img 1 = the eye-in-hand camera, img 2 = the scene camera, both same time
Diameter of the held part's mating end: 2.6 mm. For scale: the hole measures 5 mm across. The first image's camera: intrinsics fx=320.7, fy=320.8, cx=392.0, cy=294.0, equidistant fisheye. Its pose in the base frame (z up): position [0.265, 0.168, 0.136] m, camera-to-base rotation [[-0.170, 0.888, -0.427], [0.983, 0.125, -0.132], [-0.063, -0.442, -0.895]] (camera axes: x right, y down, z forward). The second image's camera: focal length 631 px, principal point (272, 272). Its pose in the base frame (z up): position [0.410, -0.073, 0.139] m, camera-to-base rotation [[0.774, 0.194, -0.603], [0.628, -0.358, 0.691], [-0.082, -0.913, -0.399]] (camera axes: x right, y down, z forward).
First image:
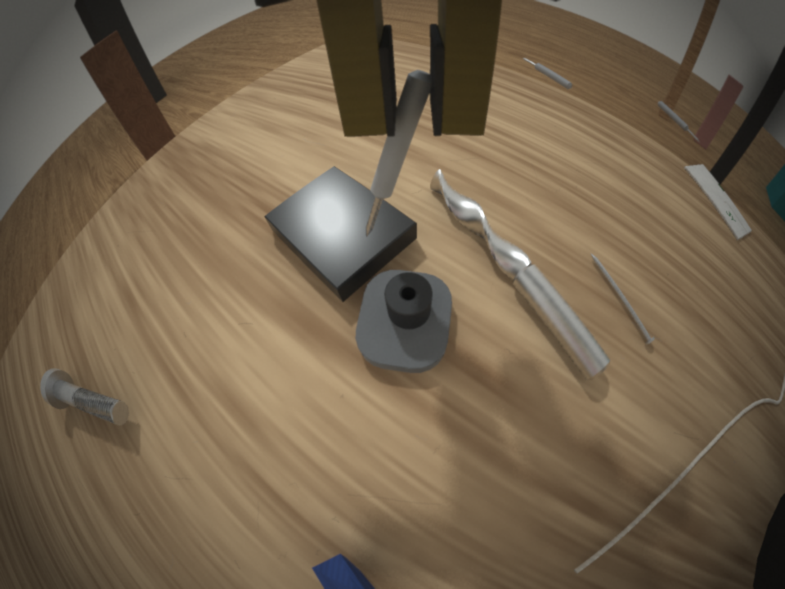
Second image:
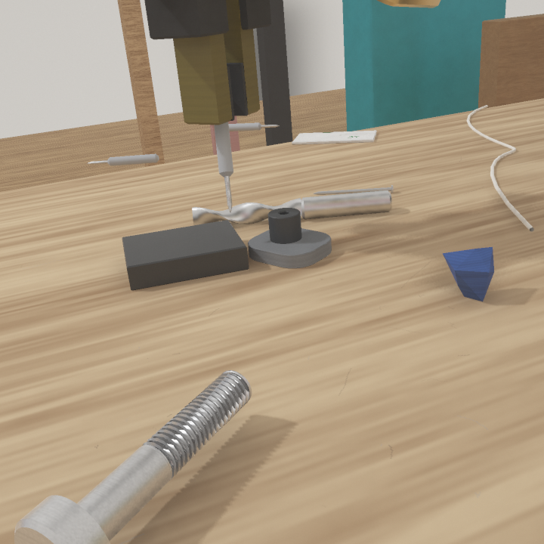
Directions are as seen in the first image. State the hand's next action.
Swing the held part's top 22° left and 11° towards the camera, pivoting on its bottom. Shift the held part 12 mm right and 24 mm towards the camera. Then slide it straight in.
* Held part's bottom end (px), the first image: (366, 236)
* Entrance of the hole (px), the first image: (408, 292)
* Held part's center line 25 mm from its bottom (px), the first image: (385, 178)
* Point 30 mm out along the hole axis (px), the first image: (406, 239)
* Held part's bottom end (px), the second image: (230, 212)
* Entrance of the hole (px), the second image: (283, 212)
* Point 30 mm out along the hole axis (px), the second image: (279, 153)
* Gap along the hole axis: 3 mm
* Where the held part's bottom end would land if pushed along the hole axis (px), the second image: (231, 217)
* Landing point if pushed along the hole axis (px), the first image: (367, 240)
